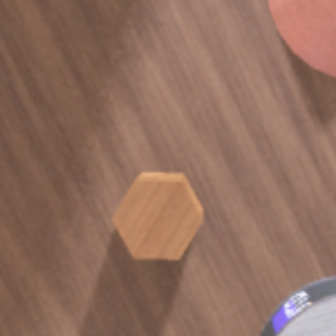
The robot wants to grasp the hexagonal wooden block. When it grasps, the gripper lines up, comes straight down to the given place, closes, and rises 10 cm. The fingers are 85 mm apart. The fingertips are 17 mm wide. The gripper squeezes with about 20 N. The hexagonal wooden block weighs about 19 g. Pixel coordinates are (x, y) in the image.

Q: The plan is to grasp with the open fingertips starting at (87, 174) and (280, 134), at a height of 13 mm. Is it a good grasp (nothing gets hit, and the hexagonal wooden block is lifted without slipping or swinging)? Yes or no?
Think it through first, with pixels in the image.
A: Way in: clear.
The fingers overlap it by 23 mm from their tips.
They only catch its edge, so the first finger pushes it aside.
Answer: No
